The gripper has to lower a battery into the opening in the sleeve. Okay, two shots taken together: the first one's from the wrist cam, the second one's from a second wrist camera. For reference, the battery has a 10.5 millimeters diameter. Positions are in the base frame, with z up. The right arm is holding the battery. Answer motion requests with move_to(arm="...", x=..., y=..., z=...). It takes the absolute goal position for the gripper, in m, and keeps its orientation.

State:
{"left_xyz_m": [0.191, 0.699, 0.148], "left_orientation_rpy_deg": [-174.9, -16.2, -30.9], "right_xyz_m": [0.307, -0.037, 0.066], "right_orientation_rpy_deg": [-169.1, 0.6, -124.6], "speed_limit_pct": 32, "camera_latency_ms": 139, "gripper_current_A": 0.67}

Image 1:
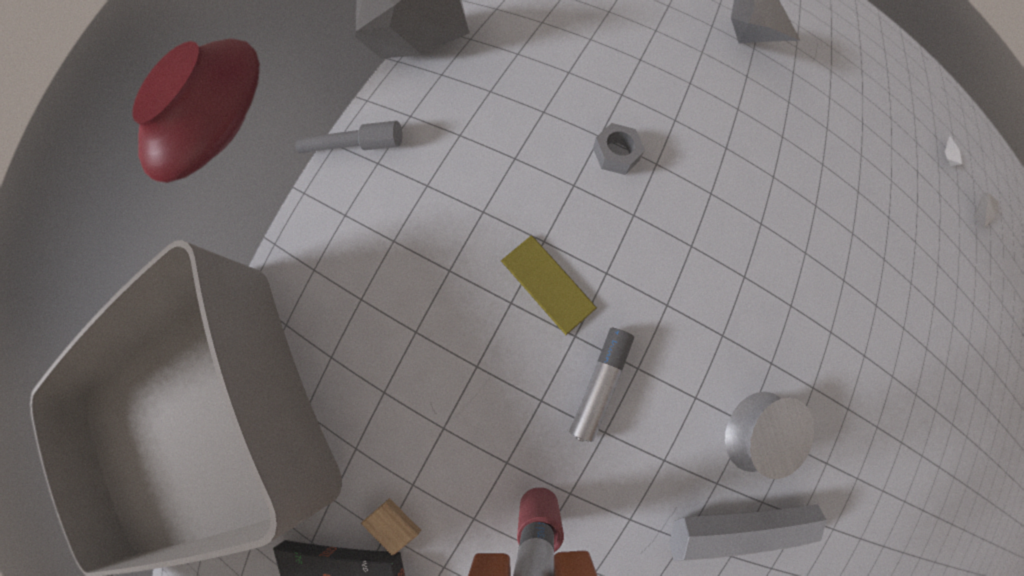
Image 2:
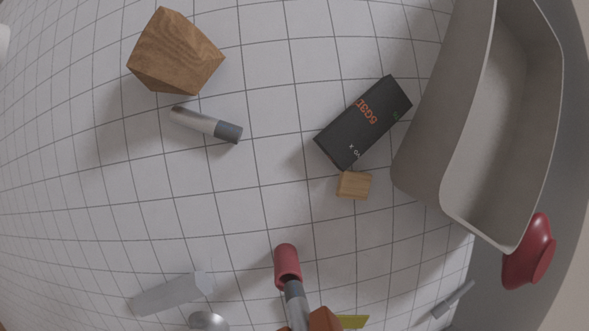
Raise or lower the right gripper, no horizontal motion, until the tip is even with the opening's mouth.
move_to(arm="right", x=0.307, y=-0.037, z=0.063)
